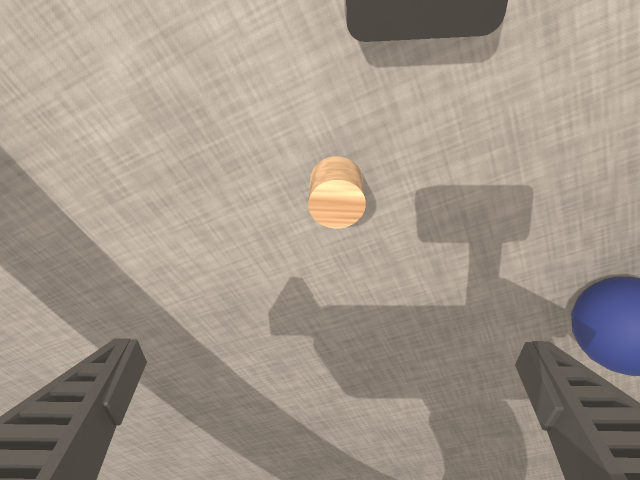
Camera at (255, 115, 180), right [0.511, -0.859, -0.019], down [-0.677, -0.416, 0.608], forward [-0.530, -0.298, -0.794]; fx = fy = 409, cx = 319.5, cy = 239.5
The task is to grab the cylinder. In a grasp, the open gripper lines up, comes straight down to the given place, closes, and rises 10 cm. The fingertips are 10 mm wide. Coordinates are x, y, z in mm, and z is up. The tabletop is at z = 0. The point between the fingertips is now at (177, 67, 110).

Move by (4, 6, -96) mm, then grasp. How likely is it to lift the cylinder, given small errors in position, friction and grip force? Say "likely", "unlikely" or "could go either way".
unlikely

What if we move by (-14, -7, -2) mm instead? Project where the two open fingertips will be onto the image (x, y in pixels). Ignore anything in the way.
(156, 378) and (499, 381)

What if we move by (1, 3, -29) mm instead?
(166, 271) and (481, 272)

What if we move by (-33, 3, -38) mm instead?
(146, 312) and (409, 313)

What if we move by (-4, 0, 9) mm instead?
(126, 387) and (520, 390)

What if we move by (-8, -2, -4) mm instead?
(147, 355) and (497, 358)

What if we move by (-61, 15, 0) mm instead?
(50, 430) and (349, 434)

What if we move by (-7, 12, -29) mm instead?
(132, 276) and (444, 277)

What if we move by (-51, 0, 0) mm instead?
(100, 430) and (401, 434)
